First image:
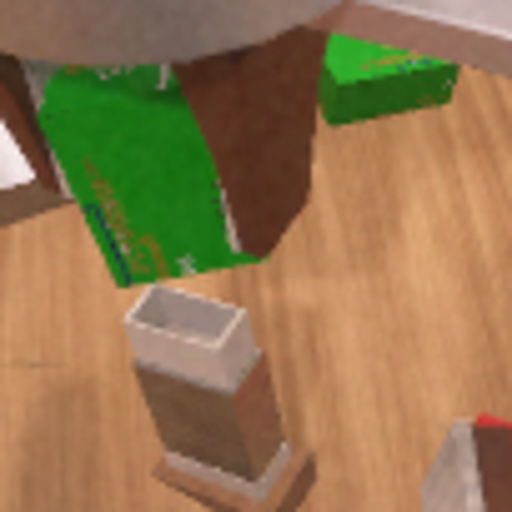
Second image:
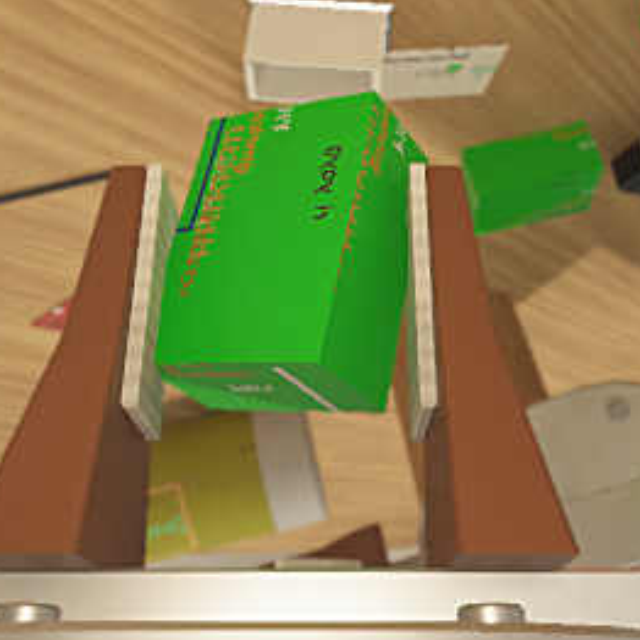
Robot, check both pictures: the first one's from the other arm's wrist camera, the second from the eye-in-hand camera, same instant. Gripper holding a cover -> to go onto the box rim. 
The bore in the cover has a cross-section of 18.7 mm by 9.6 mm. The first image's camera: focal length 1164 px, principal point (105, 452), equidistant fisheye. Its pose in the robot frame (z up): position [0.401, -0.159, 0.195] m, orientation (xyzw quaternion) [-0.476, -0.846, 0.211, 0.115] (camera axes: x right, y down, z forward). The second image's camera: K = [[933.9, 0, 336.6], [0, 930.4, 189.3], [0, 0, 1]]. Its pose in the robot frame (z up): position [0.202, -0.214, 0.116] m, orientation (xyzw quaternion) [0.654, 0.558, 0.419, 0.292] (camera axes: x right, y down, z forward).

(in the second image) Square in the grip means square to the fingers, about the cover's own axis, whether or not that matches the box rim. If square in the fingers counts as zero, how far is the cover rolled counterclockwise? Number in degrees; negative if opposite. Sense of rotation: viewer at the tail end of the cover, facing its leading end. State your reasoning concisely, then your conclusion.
Across its leading end, its midline runs from (242, 148) to (403, 124)
Square in the fingers, that would run from (227, 122) to (413, 152)
So it's rolled about 29° counterclockwise
Answer: 29
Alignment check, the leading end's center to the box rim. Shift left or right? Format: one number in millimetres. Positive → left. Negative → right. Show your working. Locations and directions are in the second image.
Leading end at (319, 137), box rim at (313, 84)
Gap along the axis ≈ 11.6 mm
Pushed straight on, it lands at (327, 63)
Its miss has a component of 11.9 px right
Scale that way ≈ 7.51 px/mm
Offset = 11.9 / 7.51 = 1.6 mm
Answer: 1.6
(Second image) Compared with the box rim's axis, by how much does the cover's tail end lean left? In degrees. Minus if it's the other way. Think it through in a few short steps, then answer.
Leading end at (319, 137)
30 mm back along its center line: (265, 363)
If it were straight, that would be at (292, 367)
The difference has a component of 28.0 px left
At about 9.18 px/mm, that's 28.0 / 9.18 = 3.1 mm
Its tail end leans asin(3.1 / 30) = 6° that way, so its leading end points right
Answer: 6
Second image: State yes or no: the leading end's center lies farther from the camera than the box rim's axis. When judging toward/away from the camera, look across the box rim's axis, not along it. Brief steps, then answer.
The second image: leading end at (319, 137), box rim at (313, 84)
The first image: leading end at (195, 245), box rim at (183, 315)
Let g be the gap along the axis, d the offset away from the second image's camera, and s the offset to the right in the second image
s ≈ 1.6 mm
In the second image it looks 6.3 mm out along the axis: 0.81 g + 0.58 d = 6.3
In the first image it looks 9.8 mm out along the axis: 0.71 g - 0.46 d - 0.53 s = 9.8
Solving: g = 11.6 mm, d = -5.3 mm
Answer: No
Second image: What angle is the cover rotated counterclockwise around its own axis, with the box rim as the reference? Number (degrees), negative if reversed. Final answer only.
29
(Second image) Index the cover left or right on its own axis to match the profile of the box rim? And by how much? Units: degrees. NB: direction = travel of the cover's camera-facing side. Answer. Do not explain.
Right, 29 degrees
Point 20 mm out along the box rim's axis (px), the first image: (154, 223)
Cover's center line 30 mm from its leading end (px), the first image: (131, 87)
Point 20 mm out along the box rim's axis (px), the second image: (297, 214)
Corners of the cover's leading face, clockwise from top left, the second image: (211, 117), (376, 88), (428, 157), (272, 177)
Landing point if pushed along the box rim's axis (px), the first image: (210, 296)
